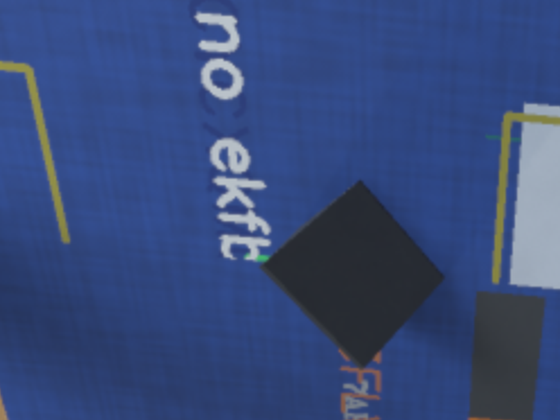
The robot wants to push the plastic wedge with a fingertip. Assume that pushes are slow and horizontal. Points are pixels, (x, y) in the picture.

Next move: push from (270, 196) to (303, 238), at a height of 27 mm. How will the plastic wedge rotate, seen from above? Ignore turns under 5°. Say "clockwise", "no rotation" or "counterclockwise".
no rotation
